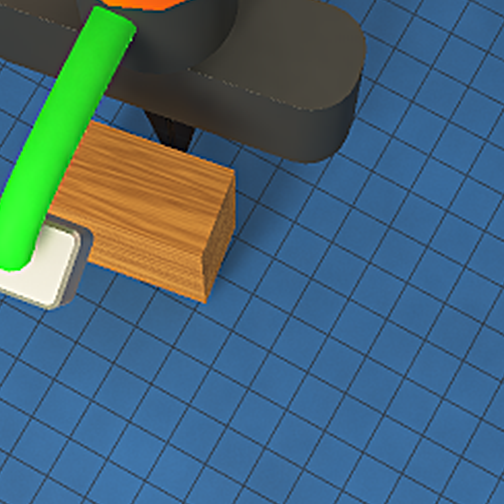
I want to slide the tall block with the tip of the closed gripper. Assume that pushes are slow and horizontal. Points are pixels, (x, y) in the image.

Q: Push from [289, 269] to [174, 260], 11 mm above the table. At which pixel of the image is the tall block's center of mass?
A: [138, 211]

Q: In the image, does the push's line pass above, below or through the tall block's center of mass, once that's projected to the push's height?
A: Below it

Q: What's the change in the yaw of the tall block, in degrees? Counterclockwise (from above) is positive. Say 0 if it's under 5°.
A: -8
